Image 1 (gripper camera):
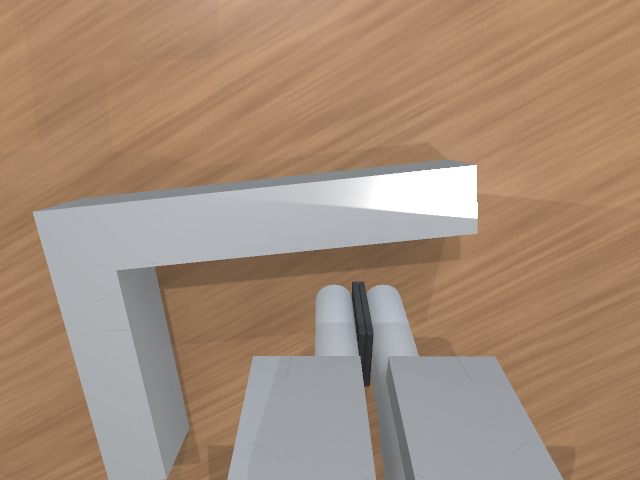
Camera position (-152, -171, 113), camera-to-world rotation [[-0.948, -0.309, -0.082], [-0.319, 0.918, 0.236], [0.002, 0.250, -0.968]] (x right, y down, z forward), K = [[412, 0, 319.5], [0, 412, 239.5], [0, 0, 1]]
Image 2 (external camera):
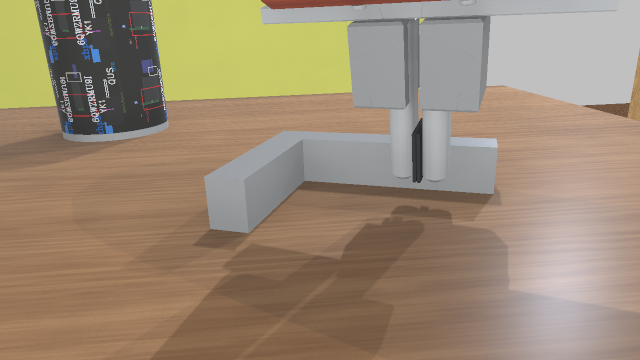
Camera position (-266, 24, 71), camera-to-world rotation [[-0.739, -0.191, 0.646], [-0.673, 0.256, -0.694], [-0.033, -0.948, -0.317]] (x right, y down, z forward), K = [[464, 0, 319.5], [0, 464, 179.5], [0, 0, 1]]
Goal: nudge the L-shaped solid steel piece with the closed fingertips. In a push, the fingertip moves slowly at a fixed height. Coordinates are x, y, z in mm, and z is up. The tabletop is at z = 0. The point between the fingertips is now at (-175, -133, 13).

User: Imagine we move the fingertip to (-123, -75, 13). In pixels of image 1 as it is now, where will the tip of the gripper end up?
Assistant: (114, 429)

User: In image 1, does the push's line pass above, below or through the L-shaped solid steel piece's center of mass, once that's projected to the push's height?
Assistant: Below it

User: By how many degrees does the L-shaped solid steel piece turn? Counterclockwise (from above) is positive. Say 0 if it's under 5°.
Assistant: -19

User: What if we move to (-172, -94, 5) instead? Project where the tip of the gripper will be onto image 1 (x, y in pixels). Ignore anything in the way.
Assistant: (301, 403)

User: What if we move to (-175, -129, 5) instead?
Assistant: (350, 304)
